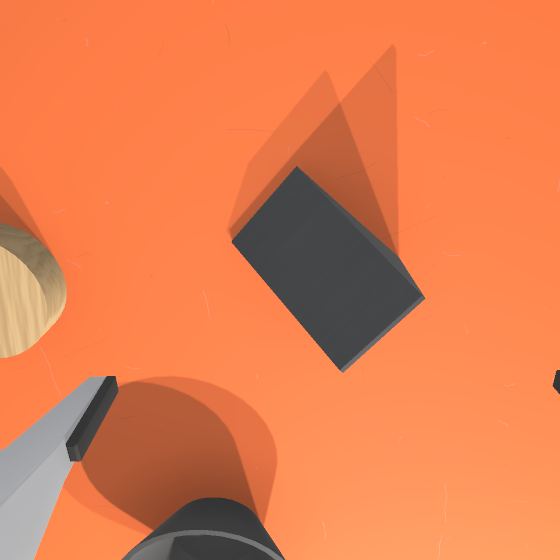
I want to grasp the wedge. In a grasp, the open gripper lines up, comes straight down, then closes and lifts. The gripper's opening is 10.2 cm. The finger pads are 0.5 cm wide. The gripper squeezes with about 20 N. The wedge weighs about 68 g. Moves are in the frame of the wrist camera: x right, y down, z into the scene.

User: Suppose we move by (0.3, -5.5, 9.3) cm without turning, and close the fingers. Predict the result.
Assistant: It slips out of the fingers as they lift.

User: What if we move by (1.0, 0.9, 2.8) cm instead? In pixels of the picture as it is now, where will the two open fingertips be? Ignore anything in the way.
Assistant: (184, 390) and (530, 386)

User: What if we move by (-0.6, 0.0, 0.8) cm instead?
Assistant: (103, 376) and (509, 370)
